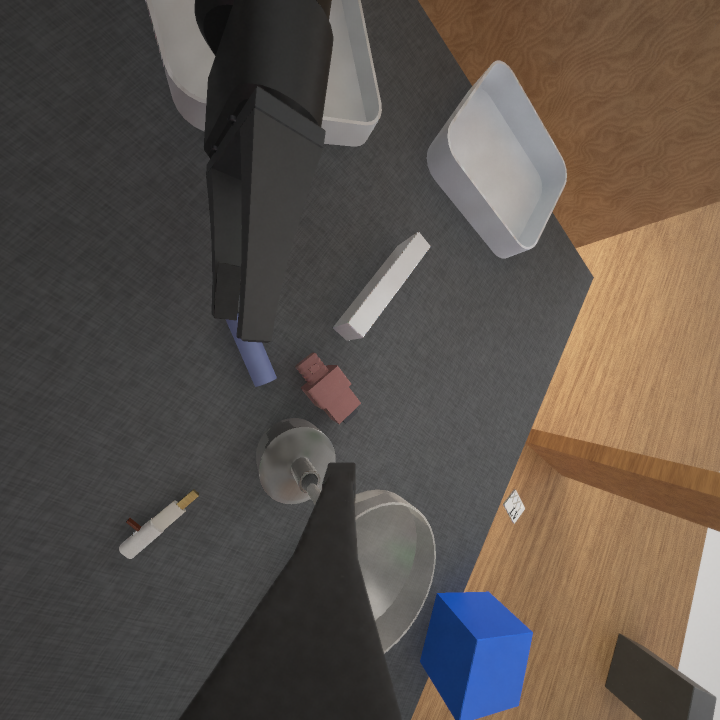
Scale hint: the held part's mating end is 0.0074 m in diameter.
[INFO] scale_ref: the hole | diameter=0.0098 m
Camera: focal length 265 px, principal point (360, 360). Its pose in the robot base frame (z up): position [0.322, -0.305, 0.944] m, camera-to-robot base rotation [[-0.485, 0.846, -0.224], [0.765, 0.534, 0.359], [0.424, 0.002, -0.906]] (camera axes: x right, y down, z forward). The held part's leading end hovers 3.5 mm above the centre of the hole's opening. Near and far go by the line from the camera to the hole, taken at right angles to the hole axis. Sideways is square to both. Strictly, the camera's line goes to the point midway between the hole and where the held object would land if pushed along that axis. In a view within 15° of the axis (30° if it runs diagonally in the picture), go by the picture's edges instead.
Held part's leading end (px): (311, 488)
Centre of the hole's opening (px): (309, 482)
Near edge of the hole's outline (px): (305, 475)
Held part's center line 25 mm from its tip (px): (327, 510)
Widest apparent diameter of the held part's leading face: 11 px
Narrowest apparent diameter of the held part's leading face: 9 px
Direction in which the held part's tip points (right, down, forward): [-0.48, 0.00, 0.88]
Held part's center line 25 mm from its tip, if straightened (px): (324, 511)
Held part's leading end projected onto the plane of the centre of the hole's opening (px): (309, 486)
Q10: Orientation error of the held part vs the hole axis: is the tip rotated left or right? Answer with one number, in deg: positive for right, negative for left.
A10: -3
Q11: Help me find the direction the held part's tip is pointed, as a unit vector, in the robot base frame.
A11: [0.03, -0.05, -1.00]
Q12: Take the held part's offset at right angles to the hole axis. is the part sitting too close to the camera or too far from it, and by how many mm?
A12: too far from the camera, 2.1 mm
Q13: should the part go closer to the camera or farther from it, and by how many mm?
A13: closer to the camera, 2.1 mm
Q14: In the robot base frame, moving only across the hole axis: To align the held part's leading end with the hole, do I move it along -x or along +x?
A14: -x
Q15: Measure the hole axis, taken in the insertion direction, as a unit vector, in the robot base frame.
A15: [0.00, 0.00, -1.00]
